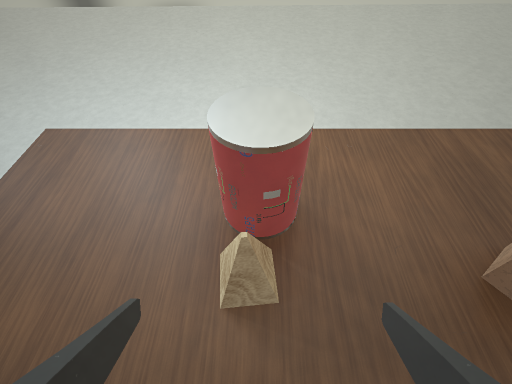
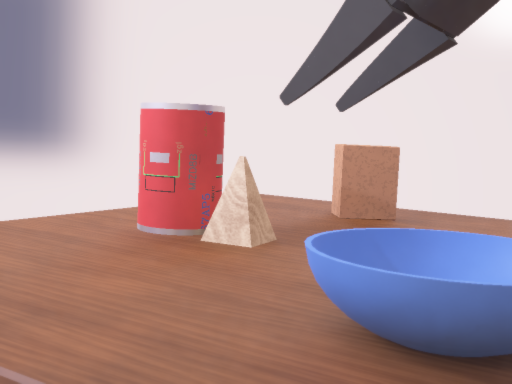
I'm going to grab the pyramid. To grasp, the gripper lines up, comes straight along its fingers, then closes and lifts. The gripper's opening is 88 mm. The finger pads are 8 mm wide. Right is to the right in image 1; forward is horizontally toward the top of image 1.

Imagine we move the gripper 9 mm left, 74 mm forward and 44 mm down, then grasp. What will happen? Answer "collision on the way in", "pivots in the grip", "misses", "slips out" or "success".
misses
